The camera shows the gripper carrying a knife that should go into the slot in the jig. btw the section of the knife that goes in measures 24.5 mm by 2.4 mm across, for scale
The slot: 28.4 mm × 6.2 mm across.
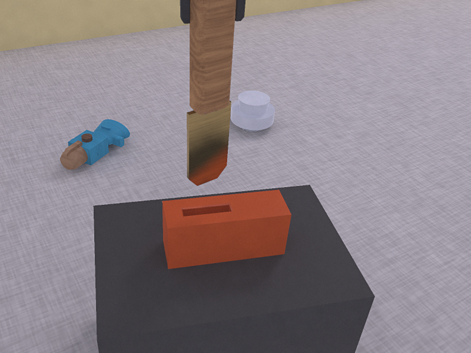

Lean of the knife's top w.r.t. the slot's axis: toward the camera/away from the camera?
Toward
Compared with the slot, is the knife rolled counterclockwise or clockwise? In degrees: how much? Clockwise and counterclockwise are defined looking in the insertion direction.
Counterclockwise, 19°
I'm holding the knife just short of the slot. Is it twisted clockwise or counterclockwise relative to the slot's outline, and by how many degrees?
Counterclockwise, 19 degrees.
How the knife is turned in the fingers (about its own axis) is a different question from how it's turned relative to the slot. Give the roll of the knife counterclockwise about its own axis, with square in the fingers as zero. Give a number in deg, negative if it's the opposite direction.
20
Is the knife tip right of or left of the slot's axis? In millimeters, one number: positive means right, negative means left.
-0.7
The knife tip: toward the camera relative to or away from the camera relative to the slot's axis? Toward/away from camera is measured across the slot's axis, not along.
Away
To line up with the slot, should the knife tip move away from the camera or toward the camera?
Toward
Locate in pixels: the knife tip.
[206, 181]
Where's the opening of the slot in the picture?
[206, 209]
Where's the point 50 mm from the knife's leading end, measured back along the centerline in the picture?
[209, 110]
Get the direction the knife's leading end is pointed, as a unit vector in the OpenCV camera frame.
[-0.06, 0.73, 0.68]
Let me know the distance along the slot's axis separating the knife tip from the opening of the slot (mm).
17.1 mm
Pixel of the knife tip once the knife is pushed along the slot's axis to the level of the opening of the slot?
[205, 204]
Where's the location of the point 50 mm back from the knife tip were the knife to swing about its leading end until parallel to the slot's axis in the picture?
[210, 103]
